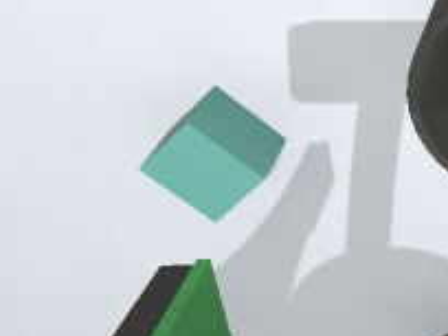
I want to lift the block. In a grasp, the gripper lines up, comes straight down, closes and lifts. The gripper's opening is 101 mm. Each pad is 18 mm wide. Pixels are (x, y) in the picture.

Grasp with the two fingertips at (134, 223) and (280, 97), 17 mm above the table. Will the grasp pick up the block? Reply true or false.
true
